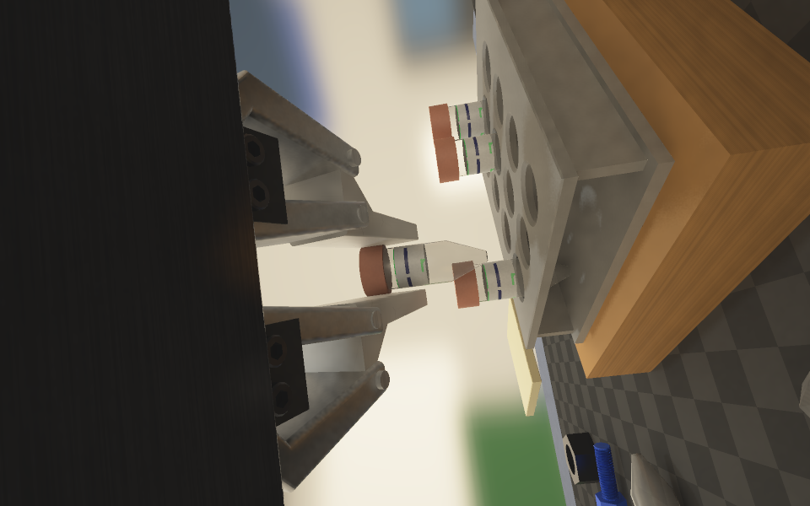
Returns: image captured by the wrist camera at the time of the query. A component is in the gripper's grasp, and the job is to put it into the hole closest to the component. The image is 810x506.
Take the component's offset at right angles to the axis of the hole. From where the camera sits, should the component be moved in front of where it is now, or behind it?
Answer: in front
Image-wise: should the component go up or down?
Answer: Up
